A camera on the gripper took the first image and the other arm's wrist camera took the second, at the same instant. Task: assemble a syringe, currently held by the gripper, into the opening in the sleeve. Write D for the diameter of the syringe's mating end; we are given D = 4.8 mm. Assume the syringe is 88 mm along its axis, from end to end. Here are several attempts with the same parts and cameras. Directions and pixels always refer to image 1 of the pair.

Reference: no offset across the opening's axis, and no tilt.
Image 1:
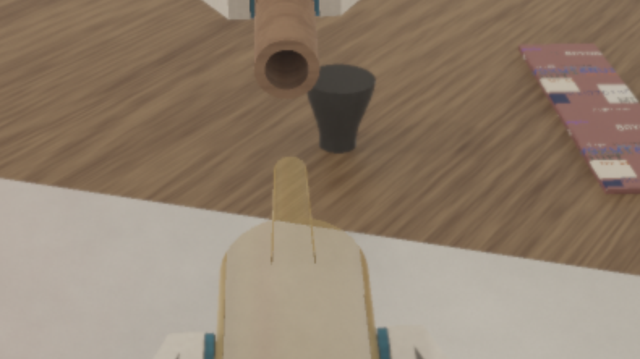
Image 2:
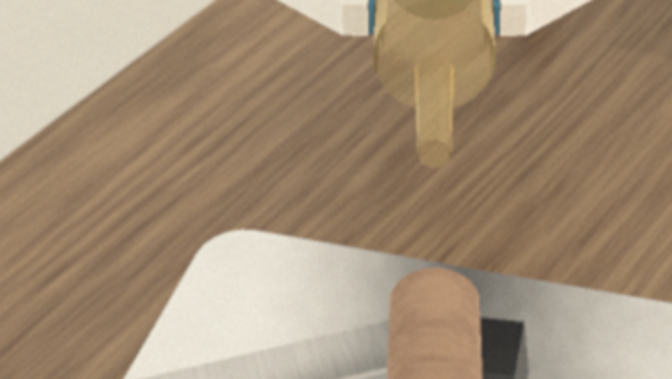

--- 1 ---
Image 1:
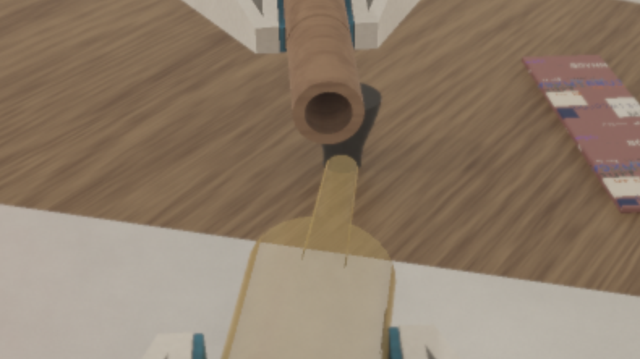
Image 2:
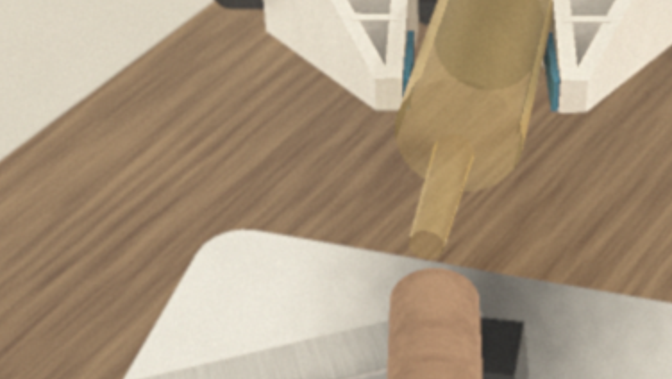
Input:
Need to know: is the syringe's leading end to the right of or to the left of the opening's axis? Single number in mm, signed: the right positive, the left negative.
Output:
0.7
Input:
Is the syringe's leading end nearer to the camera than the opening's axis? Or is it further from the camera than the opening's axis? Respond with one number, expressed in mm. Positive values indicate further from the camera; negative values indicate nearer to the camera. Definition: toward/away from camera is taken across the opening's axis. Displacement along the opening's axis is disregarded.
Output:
1.5
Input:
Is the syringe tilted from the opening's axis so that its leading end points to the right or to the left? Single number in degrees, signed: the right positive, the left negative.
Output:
10
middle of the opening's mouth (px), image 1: [328, 113]

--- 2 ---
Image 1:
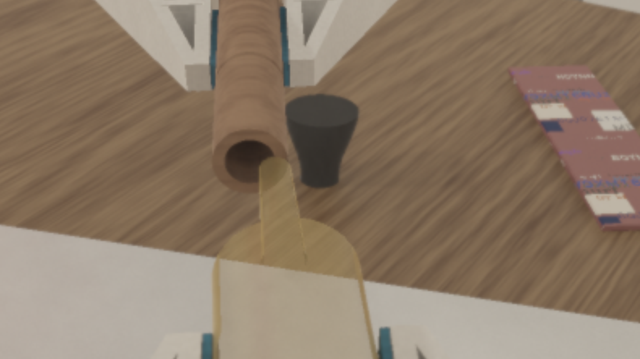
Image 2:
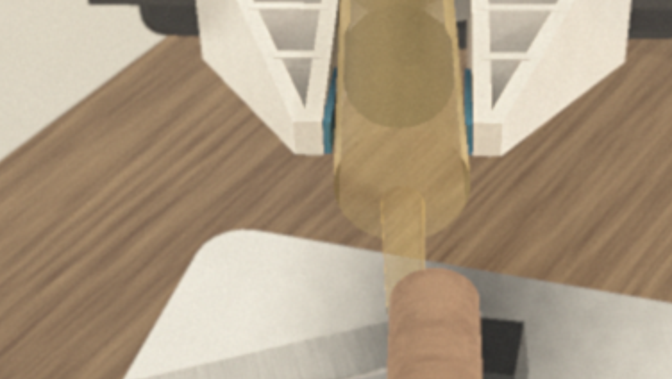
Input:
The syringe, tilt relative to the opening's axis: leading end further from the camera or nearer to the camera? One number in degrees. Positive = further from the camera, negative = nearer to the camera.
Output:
0
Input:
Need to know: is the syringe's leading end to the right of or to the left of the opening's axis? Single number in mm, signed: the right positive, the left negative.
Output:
2.9
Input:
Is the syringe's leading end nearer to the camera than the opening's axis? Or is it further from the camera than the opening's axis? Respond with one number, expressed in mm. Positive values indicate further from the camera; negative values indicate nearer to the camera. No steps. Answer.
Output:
1.1
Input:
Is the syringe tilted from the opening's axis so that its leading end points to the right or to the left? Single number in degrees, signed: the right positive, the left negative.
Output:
-2
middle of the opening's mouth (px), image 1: [249, 161]

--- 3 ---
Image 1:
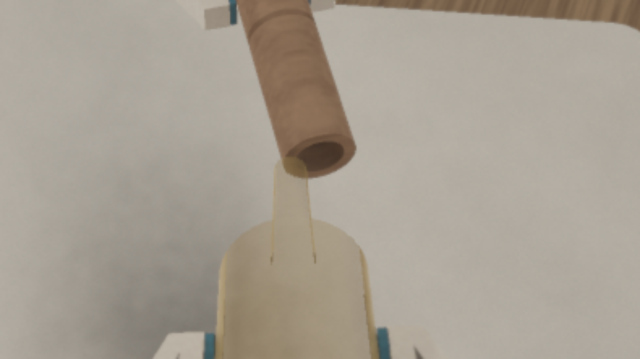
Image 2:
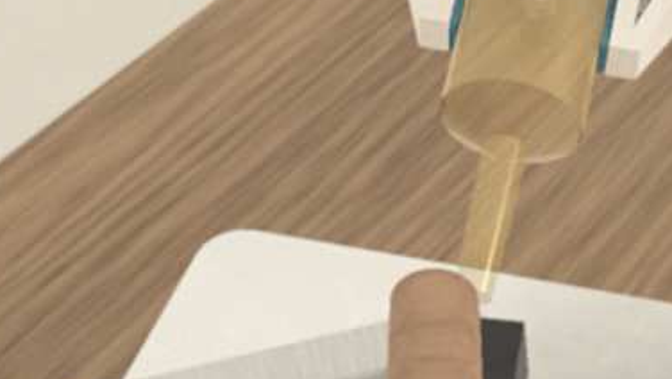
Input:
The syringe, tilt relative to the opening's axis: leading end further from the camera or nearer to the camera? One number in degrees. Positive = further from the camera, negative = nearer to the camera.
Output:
26
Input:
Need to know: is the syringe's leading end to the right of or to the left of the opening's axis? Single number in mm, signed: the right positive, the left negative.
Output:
-3.8
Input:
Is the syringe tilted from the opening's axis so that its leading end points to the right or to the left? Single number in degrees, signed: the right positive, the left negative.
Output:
7
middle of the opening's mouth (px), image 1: [319, 156]
